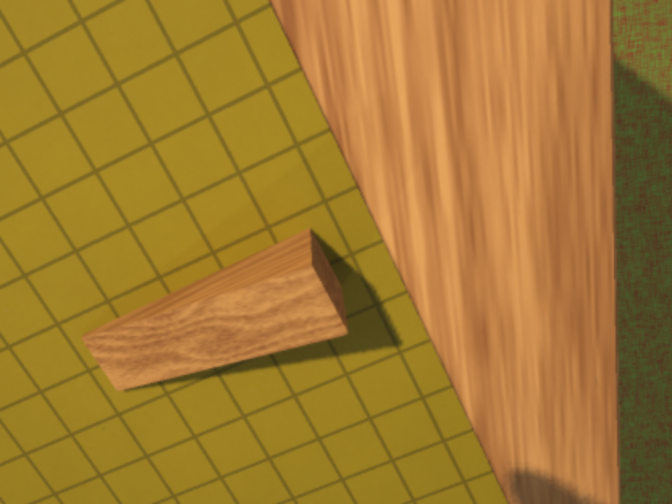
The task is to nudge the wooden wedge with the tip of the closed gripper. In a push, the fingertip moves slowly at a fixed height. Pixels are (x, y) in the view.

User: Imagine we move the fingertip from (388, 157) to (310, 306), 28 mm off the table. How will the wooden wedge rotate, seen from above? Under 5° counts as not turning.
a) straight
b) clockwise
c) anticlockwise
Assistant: b
